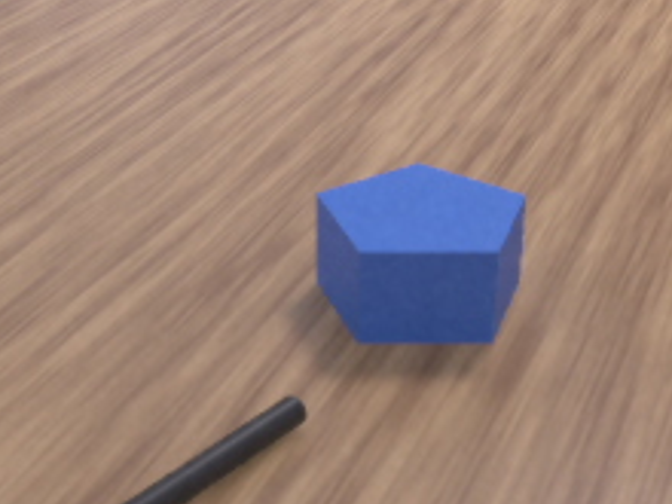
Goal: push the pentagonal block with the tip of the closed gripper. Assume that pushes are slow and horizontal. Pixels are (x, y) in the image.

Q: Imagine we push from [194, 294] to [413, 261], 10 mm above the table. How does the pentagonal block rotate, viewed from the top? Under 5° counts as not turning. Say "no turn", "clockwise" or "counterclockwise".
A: no turn
